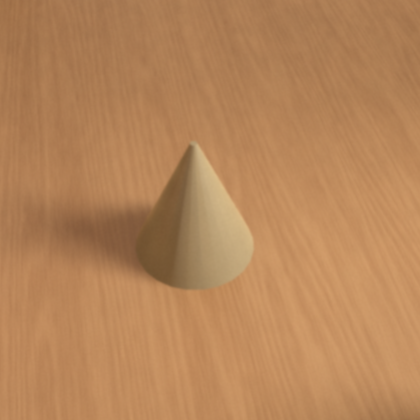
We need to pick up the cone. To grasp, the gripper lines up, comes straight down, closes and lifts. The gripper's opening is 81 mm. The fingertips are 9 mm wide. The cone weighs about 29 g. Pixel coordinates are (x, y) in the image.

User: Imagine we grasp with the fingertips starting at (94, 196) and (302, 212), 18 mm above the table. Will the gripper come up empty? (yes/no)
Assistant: no
